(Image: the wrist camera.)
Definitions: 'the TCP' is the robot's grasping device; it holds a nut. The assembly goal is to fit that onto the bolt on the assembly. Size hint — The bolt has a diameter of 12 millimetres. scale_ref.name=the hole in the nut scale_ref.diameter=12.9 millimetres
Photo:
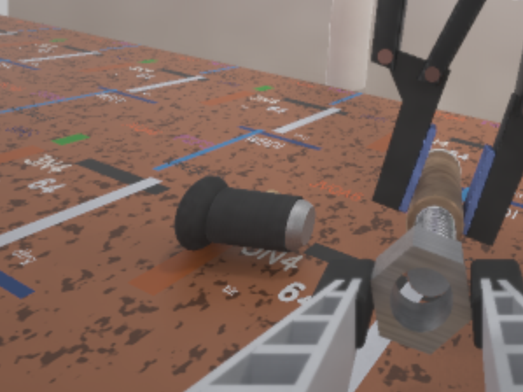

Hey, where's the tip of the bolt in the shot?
(431, 272)
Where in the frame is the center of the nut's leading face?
(423, 274)
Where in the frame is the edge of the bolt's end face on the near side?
(433, 248)
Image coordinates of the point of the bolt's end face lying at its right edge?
(456, 275)
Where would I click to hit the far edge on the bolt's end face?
(429, 297)
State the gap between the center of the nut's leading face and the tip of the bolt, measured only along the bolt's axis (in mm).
2.8
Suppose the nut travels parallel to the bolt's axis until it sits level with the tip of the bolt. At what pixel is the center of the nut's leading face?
(423, 267)
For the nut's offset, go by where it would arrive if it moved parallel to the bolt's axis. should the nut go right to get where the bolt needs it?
yes
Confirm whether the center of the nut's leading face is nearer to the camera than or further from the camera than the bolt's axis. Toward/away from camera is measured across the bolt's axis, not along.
Nearer
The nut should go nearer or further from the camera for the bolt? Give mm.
Further, 1.1 mm.
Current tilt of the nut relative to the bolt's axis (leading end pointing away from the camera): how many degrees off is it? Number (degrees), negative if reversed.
2
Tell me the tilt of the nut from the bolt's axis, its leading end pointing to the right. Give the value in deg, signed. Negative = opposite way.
-1
